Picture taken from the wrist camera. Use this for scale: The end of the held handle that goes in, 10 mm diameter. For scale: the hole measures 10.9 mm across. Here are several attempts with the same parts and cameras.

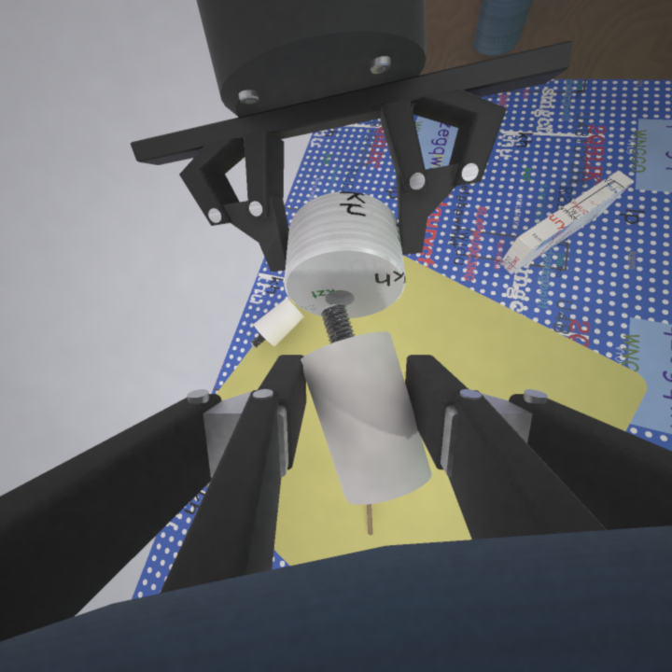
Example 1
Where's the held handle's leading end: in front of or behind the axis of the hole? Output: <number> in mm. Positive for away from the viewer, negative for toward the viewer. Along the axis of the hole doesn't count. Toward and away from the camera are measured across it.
1.5
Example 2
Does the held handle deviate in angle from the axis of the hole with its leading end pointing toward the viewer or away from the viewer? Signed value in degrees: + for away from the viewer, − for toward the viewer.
-11
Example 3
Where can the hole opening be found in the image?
(339, 298)
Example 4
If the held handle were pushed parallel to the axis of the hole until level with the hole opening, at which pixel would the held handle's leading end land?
(332, 301)

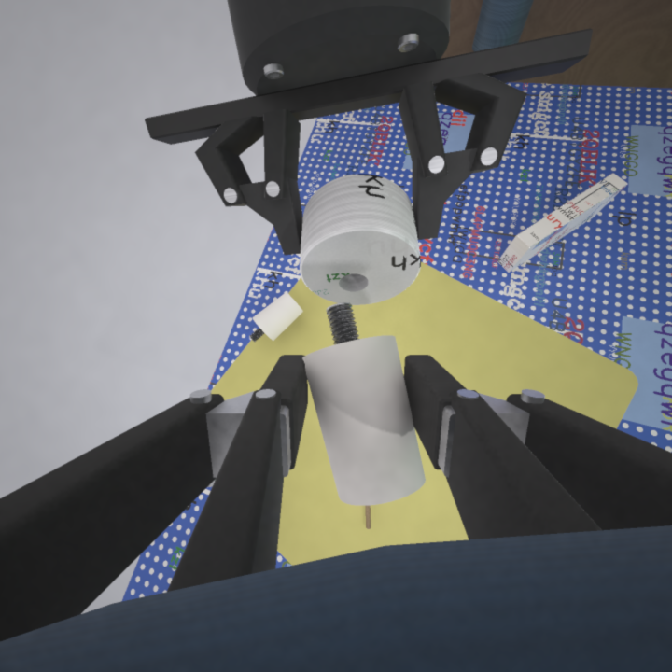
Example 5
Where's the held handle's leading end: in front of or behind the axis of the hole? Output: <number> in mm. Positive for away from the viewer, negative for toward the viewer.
2.5
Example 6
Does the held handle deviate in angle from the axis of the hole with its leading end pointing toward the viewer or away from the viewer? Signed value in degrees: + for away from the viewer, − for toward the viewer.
-15
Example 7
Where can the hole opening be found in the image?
(353, 283)
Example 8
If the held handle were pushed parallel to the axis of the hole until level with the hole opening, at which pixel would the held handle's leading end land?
(338, 287)

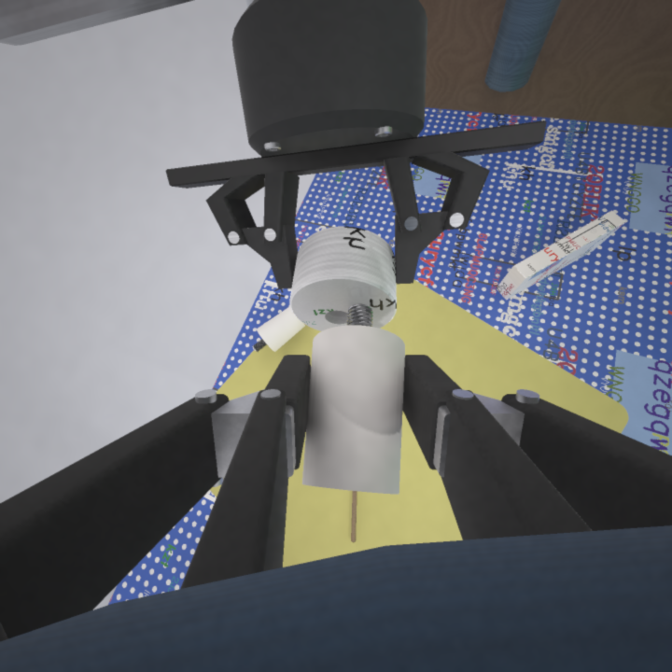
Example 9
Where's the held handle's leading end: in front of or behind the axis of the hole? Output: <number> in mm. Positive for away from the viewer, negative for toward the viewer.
-7.0
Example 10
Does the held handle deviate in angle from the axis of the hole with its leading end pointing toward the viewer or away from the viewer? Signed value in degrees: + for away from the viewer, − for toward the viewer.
-1
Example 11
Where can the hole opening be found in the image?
(338, 317)
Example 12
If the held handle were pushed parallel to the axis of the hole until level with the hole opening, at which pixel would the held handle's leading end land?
(360, 309)

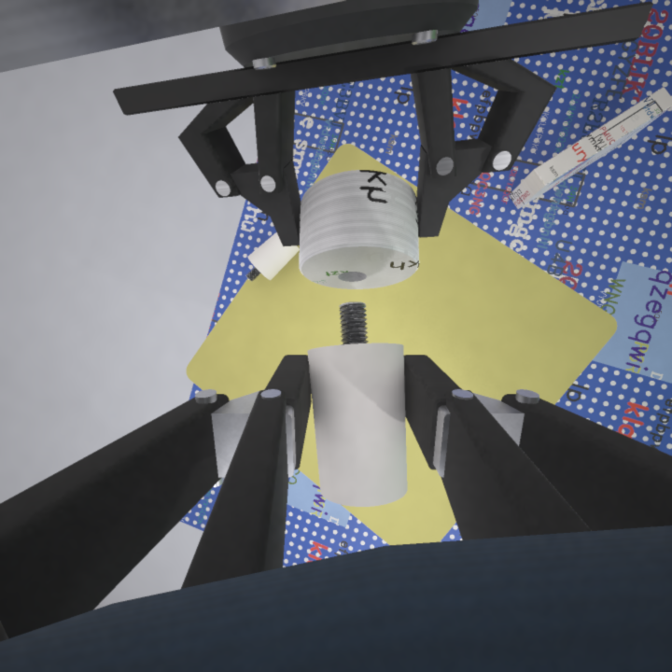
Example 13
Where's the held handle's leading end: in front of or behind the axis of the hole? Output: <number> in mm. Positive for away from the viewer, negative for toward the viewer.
-3.1
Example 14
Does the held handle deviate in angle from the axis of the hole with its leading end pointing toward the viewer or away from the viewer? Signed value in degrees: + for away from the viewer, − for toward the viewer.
0
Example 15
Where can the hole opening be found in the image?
(352, 276)
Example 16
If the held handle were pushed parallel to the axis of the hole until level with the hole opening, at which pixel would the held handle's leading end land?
(352, 274)

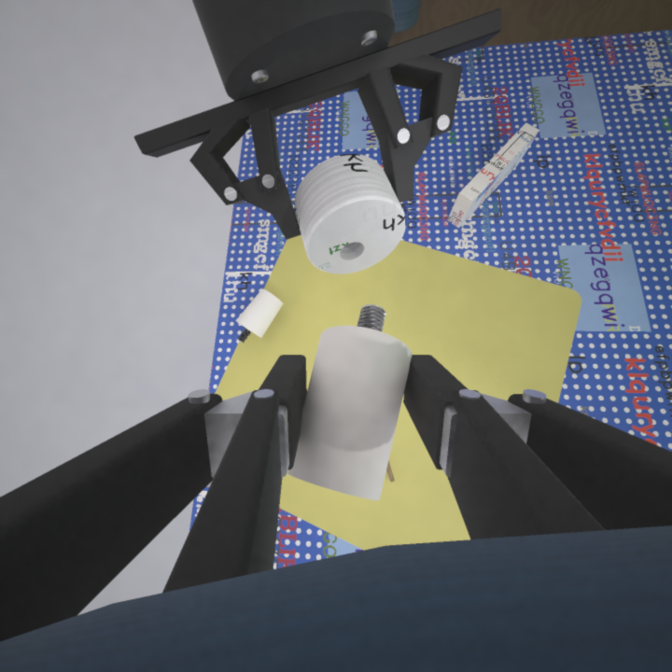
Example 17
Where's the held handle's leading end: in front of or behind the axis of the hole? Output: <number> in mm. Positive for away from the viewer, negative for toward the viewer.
0.1
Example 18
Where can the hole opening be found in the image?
(352, 251)
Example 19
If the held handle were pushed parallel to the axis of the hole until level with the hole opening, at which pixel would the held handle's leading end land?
(352, 251)

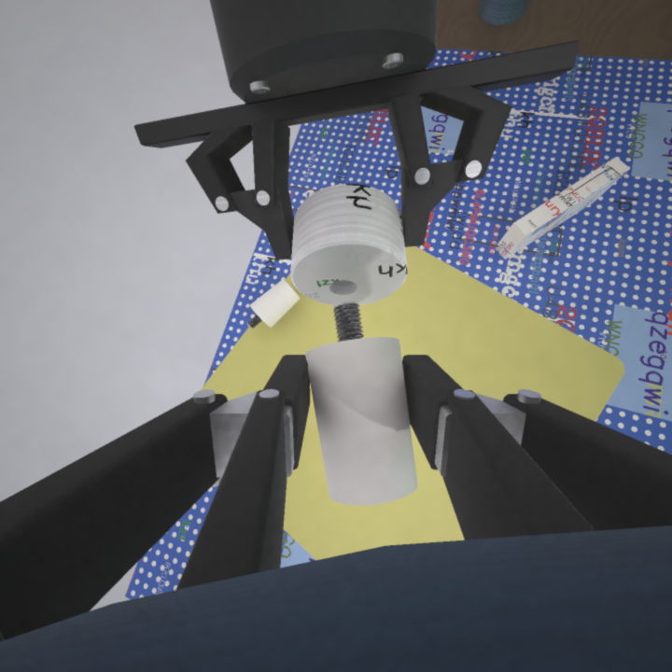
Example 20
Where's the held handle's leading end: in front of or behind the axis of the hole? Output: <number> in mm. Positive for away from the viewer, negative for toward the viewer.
-1.8
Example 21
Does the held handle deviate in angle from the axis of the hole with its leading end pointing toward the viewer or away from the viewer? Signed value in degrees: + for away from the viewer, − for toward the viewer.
-9
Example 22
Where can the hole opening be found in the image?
(343, 287)
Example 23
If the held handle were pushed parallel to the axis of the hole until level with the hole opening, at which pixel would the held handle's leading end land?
(345, 285)
